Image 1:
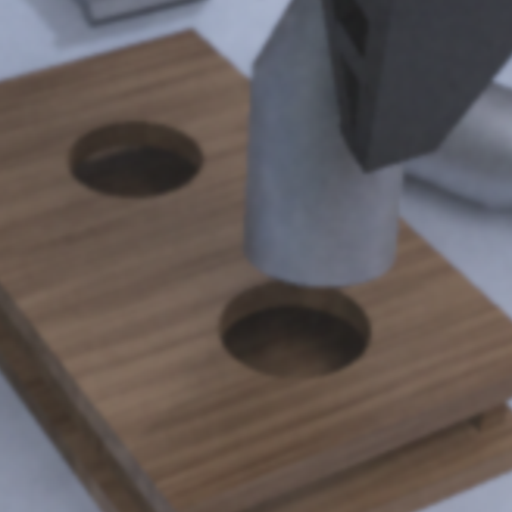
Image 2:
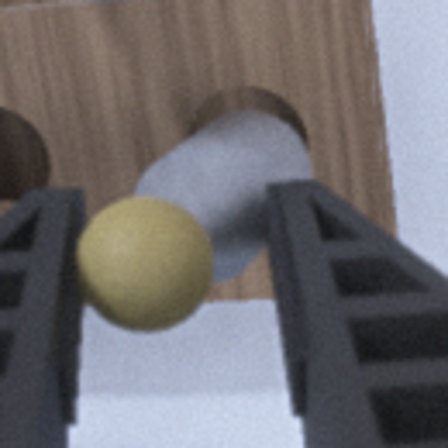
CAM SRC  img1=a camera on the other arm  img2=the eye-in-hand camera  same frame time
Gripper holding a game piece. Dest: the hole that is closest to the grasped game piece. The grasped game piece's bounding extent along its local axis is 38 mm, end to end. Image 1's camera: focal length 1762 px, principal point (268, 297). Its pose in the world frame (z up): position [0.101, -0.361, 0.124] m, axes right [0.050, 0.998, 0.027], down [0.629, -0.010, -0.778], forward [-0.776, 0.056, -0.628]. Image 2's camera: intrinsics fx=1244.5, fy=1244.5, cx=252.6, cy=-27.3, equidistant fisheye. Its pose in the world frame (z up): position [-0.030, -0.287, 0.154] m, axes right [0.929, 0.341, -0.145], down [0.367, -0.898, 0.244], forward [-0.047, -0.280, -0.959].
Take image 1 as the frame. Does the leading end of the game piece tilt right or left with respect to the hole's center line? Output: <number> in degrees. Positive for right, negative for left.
-1
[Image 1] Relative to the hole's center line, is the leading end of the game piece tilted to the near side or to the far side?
Near side
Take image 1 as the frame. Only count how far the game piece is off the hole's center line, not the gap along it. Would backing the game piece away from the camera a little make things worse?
No
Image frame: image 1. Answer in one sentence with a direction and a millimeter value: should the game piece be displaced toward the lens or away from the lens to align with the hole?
It should be displaced 1.5 mm away from the lens.
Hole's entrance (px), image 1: (294, 328)
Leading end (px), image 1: (318, 256)
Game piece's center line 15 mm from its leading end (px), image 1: (328, 106)
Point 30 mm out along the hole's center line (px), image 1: (307, 64)
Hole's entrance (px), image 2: (247, 143)
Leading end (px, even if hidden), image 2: (253, 168)
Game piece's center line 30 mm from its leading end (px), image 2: (152, 259)
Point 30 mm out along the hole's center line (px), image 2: (203, 253)
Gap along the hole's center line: 10.1 mm
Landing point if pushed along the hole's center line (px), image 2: (265, 136)
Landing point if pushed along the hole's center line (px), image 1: (313, 338)
